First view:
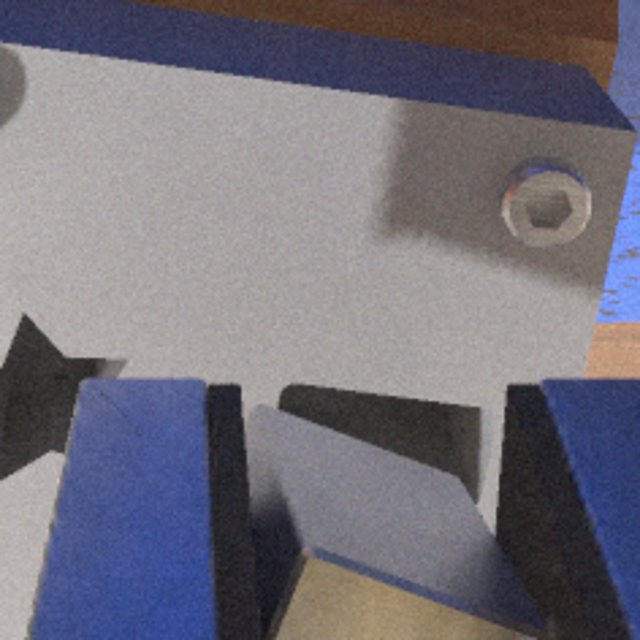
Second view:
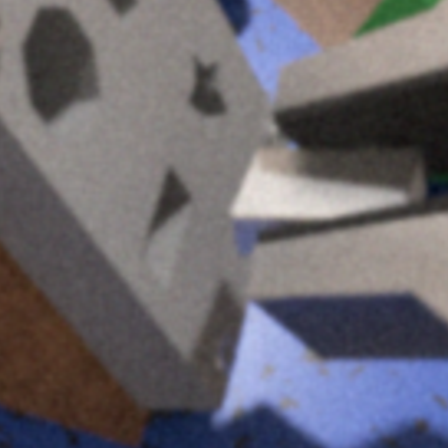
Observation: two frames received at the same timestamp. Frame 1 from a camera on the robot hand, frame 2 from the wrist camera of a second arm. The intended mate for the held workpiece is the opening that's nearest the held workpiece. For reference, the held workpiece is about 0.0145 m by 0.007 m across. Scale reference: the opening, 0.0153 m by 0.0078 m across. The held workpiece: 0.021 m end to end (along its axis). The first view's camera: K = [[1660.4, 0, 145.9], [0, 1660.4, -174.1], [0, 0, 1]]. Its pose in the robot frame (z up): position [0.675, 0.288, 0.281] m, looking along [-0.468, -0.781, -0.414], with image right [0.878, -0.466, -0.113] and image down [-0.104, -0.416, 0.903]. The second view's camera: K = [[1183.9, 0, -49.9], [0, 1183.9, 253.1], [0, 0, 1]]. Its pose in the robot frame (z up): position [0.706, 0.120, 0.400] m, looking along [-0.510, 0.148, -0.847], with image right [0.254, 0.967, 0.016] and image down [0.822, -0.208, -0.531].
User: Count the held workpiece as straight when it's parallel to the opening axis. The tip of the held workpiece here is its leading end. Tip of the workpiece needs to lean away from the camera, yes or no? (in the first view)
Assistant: No
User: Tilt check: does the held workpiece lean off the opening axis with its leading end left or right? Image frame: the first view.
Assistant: left
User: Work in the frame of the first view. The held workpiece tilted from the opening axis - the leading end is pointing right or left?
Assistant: left
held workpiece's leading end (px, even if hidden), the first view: (338, 489)
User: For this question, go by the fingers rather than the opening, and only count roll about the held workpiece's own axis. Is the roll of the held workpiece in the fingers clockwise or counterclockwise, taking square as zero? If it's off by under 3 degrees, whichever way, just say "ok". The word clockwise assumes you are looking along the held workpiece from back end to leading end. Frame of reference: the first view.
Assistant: clockwise
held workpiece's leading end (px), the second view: (247, 201)
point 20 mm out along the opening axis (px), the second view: (315, 210)
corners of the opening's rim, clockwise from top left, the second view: (169, 162), (193, 199), (167, 289), (141, 253)
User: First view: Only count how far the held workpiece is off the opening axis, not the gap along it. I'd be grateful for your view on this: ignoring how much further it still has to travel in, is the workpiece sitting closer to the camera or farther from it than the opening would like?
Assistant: closer
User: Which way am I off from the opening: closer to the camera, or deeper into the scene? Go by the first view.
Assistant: Closer to the camera.
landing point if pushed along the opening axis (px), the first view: (321, 410)
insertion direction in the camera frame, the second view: [-0.78, 0.07, 0.62]
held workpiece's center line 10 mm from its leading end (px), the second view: (325, 203)
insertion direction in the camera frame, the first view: [-0.02, -0.20, 0.98]
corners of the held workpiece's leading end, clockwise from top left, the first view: (257, 406), (455, 480), (419, 571), (221, 498)
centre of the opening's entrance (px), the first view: (381, 446)
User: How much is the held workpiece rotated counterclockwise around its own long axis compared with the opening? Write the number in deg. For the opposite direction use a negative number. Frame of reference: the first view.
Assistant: -13
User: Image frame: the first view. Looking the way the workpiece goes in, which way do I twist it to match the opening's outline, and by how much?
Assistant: Counterclockwise, 13°
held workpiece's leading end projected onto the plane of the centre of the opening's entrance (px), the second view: (182, 208)
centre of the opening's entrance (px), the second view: (168, 225)
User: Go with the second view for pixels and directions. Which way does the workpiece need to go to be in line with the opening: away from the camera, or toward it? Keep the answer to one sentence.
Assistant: It needs to go toward the camera.
